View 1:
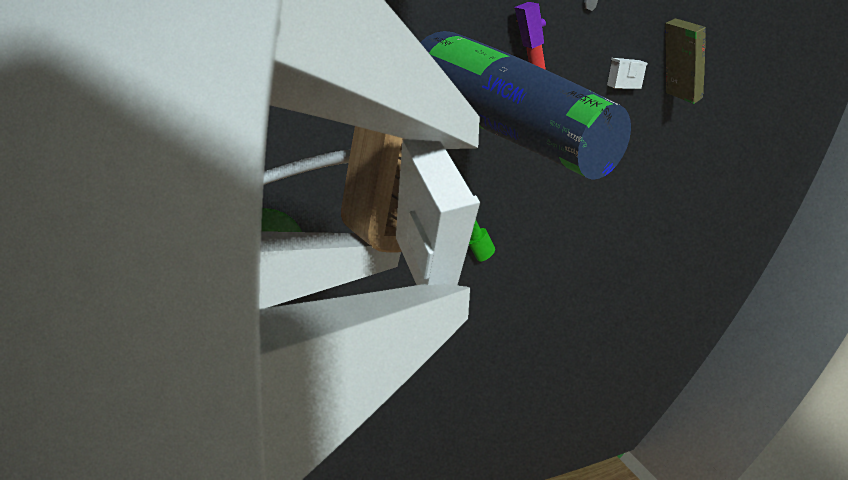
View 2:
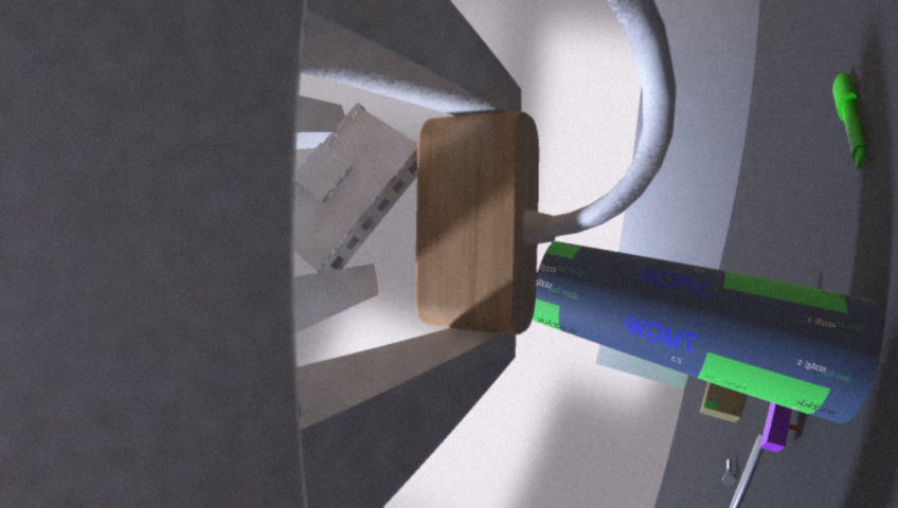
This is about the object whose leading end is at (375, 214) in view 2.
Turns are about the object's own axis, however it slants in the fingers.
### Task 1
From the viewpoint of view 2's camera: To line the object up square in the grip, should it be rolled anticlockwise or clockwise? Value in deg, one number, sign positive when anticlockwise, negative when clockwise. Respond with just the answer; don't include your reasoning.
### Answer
+24
